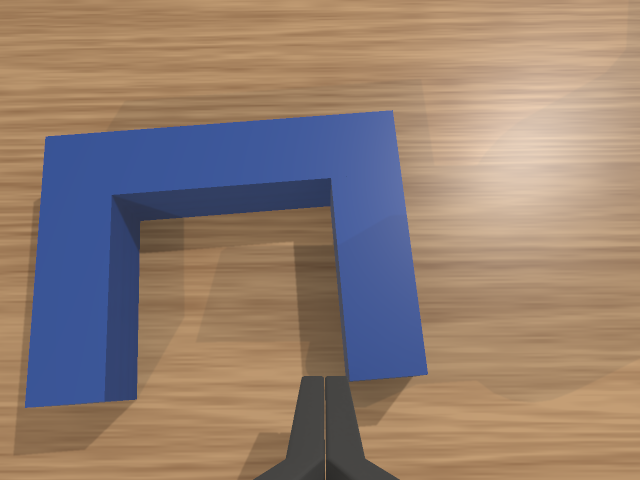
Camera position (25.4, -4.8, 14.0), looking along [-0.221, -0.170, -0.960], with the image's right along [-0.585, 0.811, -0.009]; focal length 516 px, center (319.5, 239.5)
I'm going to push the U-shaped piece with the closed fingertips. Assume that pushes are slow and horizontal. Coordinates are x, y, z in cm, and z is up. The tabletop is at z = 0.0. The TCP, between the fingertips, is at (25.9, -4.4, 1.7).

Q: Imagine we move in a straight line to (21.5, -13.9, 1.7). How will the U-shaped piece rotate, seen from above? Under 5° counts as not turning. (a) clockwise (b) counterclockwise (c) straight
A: c
